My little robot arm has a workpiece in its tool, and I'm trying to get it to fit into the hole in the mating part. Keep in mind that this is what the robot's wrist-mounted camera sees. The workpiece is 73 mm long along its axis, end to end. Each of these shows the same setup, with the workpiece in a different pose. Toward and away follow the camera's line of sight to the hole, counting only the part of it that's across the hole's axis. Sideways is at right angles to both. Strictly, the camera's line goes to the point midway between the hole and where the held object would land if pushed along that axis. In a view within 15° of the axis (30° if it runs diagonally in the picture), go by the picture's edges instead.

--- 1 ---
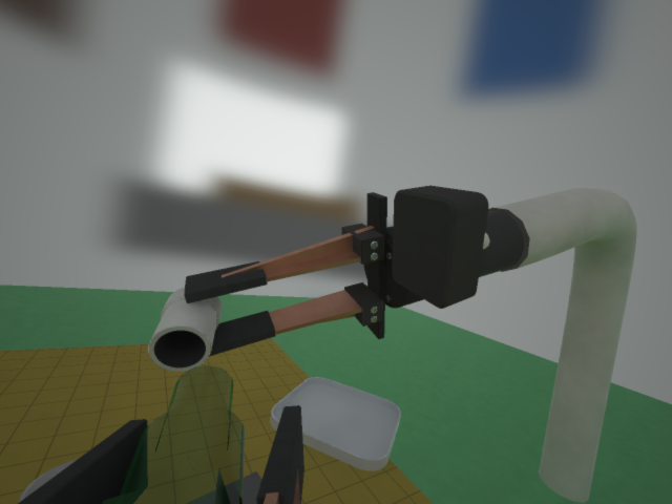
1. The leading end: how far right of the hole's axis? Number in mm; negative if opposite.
+15

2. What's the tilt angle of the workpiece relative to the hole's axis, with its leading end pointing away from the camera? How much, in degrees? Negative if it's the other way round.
0

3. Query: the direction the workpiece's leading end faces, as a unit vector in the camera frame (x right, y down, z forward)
[-0.25, -0.37, 0.89]

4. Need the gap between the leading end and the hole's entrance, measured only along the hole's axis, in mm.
27 mm

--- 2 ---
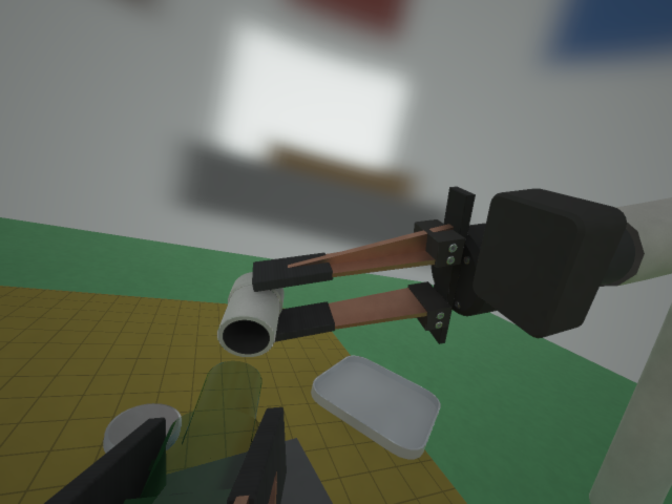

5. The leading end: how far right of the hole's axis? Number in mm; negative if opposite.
0

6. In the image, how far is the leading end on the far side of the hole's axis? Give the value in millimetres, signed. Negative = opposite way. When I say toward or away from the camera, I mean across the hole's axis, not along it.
0

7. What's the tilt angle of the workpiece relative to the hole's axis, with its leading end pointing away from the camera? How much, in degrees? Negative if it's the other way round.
0

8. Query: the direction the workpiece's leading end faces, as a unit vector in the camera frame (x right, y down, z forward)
[-0.07, -0.47, 0.88]

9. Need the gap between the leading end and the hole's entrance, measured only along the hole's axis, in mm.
24 mm

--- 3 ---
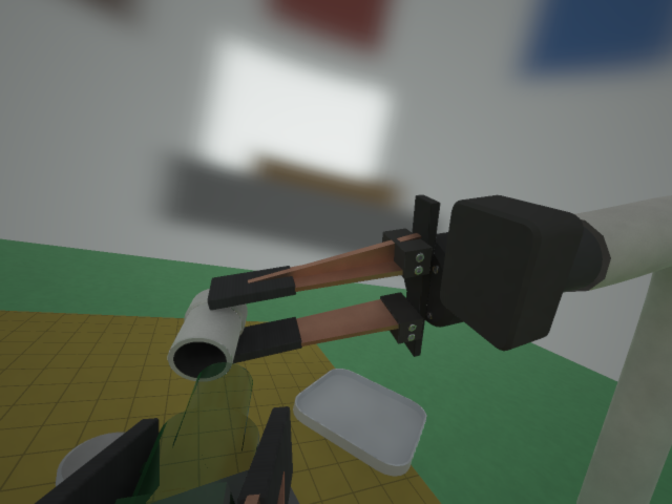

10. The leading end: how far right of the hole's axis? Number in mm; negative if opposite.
+13

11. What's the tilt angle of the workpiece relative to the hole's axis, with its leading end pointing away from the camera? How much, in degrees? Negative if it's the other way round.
0

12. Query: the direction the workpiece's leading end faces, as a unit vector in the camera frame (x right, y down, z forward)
[-0.12, -0.44, 0.89]

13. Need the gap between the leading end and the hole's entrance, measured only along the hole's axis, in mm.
13 mm

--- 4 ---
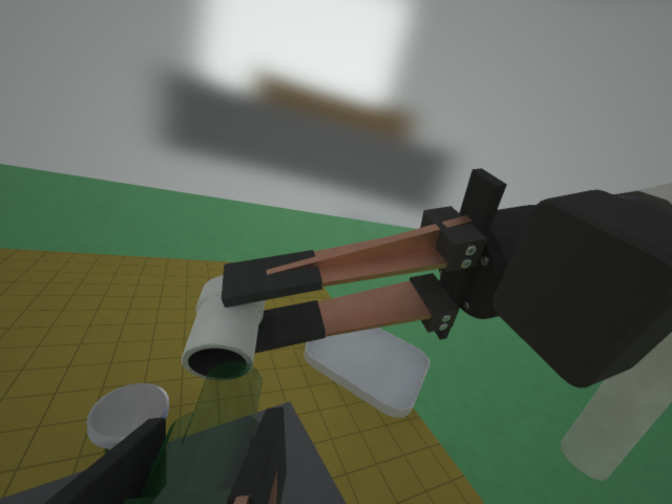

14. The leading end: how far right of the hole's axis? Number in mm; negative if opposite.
+8

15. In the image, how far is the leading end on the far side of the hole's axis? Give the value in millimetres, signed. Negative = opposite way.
+6

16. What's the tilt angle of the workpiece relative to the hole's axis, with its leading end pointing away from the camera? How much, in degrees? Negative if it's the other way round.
+10

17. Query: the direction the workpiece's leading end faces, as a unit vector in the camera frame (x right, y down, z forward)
[-0.07, -0.47, 0.88]

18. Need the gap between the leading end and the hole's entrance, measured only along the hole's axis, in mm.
3 mm

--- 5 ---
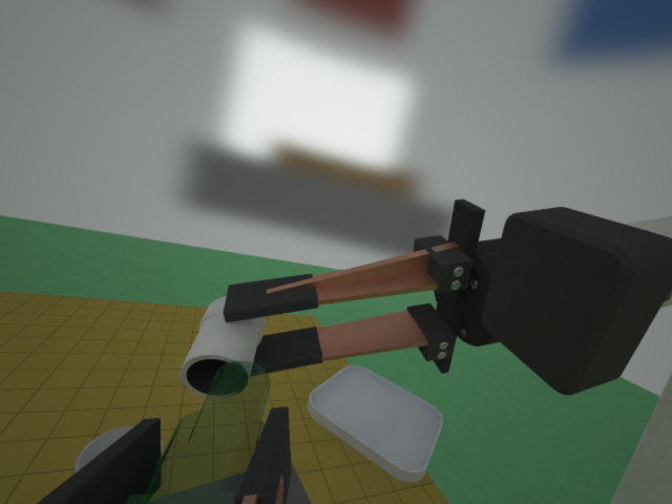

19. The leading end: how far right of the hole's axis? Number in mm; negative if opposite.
+12

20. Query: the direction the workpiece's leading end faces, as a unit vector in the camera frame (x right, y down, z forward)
[-0.01, -0.47, 0.88]

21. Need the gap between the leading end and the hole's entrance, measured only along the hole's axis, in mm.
1 mm

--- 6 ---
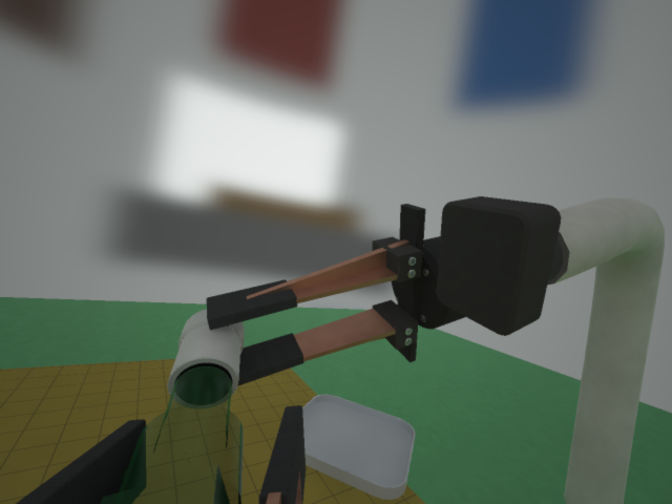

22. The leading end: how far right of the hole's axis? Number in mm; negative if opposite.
0

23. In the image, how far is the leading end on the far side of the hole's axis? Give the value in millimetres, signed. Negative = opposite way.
0

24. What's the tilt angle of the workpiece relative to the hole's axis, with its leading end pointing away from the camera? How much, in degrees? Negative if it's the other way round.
0

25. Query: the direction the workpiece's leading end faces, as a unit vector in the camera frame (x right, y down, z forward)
[-0.27, -0.35, 0.90]

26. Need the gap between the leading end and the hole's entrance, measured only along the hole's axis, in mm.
1 mm

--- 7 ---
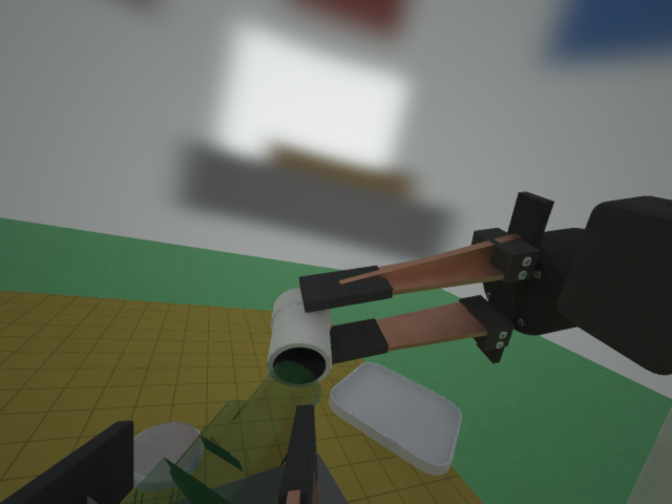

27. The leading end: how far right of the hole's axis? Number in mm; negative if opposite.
0

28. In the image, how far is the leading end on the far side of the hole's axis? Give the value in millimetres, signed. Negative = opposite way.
+2

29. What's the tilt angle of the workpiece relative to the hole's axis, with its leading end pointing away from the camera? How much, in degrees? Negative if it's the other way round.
-4

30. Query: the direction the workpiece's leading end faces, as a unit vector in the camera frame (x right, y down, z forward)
[0.43, -0.44, 0.79]

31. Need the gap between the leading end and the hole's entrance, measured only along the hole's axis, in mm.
6 mm

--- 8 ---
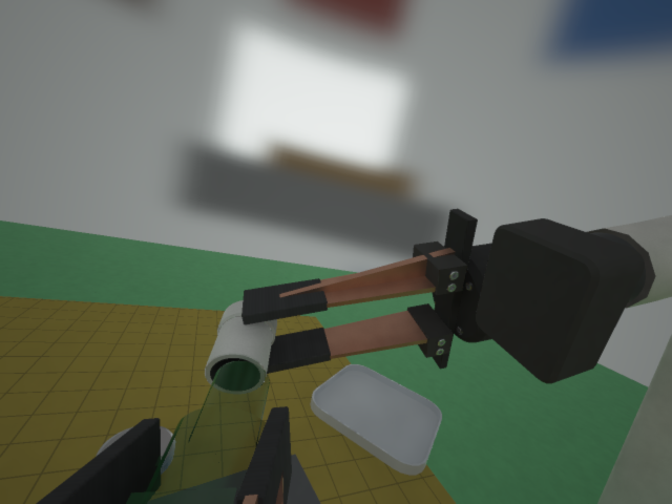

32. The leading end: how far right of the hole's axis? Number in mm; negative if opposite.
+4

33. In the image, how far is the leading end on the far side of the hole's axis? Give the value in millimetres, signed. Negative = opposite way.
-11

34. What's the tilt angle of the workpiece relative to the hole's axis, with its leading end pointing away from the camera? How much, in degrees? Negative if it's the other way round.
+1

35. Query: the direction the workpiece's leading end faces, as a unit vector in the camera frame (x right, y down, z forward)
[-0.03, -0.45, 0.89]

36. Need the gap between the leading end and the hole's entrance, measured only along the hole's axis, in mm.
10 mm
